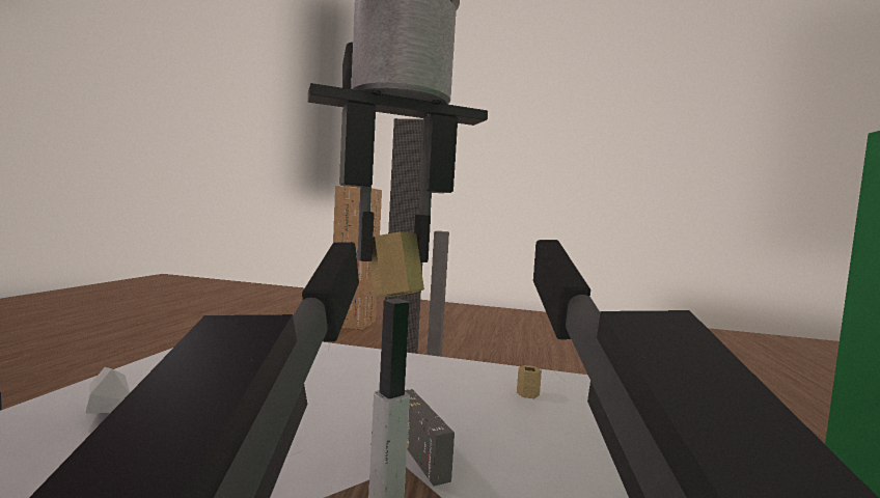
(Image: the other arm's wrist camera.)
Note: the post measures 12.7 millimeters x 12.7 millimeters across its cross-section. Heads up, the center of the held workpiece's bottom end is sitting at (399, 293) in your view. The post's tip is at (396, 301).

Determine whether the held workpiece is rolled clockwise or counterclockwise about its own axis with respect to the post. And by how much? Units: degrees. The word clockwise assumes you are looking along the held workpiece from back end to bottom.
Clockwise, 12°

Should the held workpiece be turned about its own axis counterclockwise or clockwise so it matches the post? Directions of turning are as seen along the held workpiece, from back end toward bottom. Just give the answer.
Counterclockwise

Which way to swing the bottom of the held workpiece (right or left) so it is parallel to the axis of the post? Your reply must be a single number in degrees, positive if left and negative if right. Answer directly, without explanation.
+11

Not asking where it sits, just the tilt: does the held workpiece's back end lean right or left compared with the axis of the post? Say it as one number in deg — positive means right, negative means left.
-11

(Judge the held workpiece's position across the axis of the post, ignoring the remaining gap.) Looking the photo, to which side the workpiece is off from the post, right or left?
Right

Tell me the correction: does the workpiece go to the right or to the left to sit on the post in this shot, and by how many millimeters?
To the left, 1.4 millimeters

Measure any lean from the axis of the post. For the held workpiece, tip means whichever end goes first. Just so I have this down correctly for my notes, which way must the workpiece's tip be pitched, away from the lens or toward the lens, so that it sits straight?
Away

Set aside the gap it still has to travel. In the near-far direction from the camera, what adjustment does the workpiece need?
Move it farther from the camera.

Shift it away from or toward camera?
Away
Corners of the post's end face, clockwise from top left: (383, 299), (399, 298), (410, 302), (393, 303)
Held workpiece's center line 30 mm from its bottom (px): (392, 243)
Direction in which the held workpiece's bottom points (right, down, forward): [0.15, 0.98, -0.15]
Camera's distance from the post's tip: 28.8 cm
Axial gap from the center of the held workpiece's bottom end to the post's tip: 1.06 cm
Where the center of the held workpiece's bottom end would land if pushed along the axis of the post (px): (398, 311)
